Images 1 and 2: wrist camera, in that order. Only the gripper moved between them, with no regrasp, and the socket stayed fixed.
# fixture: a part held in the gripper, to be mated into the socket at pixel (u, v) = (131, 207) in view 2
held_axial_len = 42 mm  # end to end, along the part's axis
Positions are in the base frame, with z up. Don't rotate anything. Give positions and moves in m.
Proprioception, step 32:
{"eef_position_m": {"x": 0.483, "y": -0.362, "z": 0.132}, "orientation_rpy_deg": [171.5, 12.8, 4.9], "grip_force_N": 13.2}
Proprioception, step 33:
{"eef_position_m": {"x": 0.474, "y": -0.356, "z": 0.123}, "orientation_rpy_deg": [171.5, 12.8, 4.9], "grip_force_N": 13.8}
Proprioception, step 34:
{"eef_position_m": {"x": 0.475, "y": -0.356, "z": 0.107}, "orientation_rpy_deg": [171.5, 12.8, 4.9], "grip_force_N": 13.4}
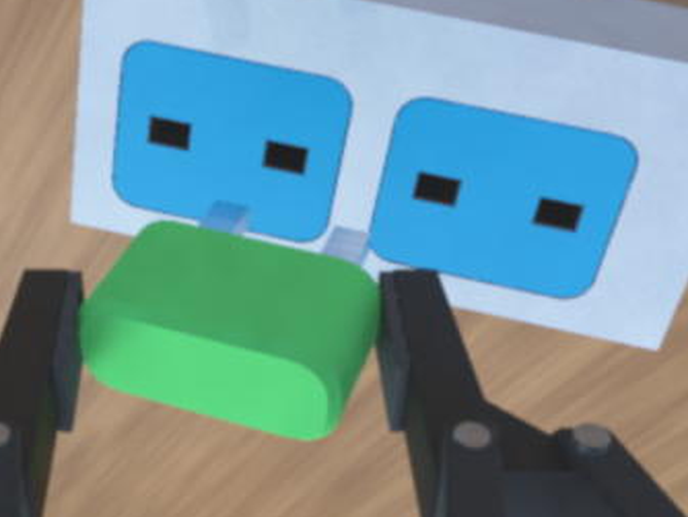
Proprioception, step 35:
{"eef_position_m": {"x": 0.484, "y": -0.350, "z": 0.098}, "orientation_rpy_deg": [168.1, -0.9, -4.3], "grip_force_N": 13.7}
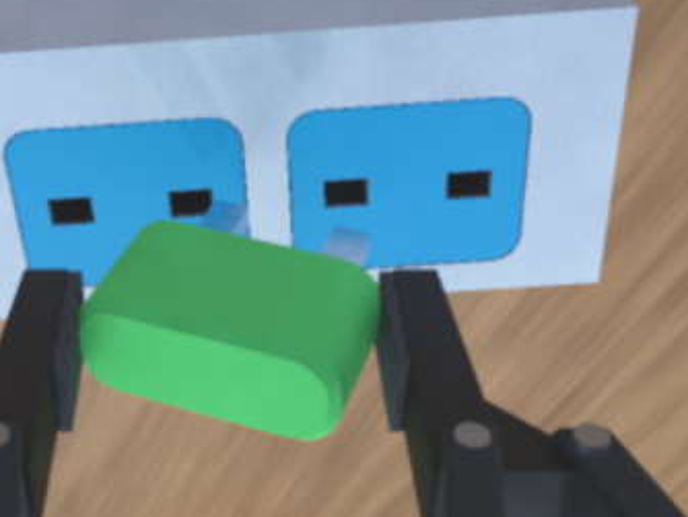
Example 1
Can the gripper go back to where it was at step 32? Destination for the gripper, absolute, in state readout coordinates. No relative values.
{"x": 0.483, "y": -0.362, "z": 0.132}
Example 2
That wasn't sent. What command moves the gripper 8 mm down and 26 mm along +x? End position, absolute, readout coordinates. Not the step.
{"x": 0.510, "y": -0.350, "z": 0.090}
